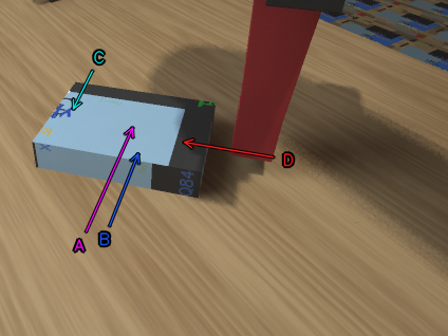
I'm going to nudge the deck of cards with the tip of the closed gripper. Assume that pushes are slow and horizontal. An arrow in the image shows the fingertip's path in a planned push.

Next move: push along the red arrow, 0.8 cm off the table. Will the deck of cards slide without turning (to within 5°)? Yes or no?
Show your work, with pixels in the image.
The push goes from (273, 157) to (184, 142).
In the image, it goes mostly left.
The center of mass is at (129, 133).
The push's line passes through the center of mass.
Pushing left, through the center of mass, slides it with almost no turn.
Answer: Yes
